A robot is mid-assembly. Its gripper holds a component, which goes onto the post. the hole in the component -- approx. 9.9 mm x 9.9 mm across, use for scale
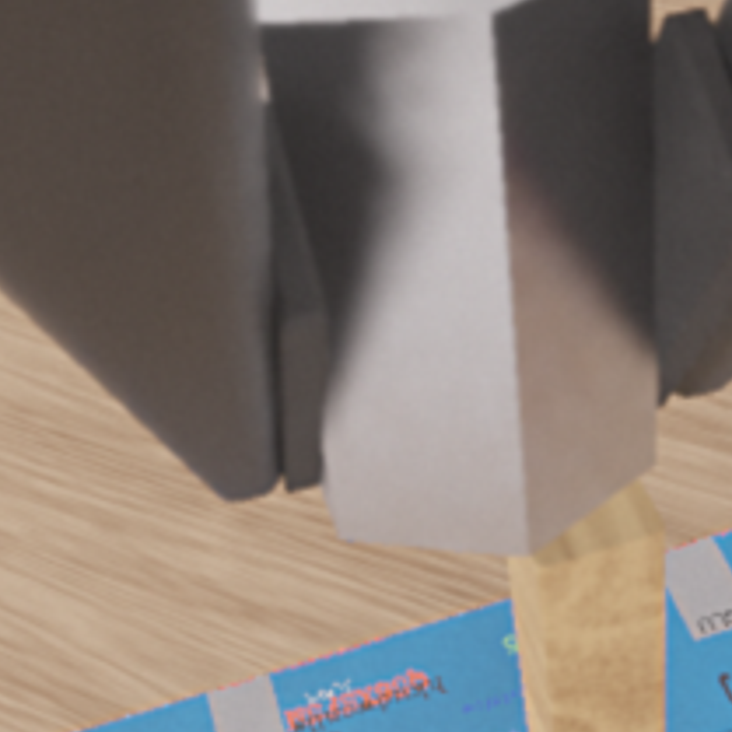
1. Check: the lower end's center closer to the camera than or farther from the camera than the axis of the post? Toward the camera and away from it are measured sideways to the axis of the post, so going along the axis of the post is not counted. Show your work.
Lower end at [472, 454], post at [578, 501]
Gap along the axis ≈ 10.4 mm
Pushed straight on, it lands at [486, 551]
Its miss has a component of 41.0 px closer to the camera
Scale that way ≈ 10.98 px/mm
Offset = 41.0 / 10.98 = 3.7 mm
Answer: closer
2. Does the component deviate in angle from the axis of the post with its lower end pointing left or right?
left
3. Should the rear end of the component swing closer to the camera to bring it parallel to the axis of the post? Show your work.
Lower end at [472, 454]
20 mm back along its center line: [445, 173]
If it were straight, that would be at [438, 219]
The difference has a component of 52.6 px farther from the camera
At about 11.16 px/mm, that's 52.6 / 11.16 = 4.7 mm
Its rear end leans asin(4.7 / 20) = 14° that way, so its lower end points closer to the camera
Answer: yes
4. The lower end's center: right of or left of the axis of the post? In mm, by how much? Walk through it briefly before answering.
Lower end at [472, 454], post at [578, 501]
Gap along the axis ≈ 10.4 mm
Pushed straight on, it lands at [486, 551]
Its miss has a component of 97.1 px left
Scale that way ≈ 14.24 px/mm
Offset = 97.1 / 14.24 = 6.8 mm
Answer: left, 6.8 mm
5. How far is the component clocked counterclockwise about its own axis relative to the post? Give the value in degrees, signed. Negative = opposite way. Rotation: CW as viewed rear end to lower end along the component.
0
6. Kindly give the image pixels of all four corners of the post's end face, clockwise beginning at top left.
[494, 474], [617, 436], [668, 530], [537, 570]
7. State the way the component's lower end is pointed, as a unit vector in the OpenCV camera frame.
[0.15, 0.81, 0.57]
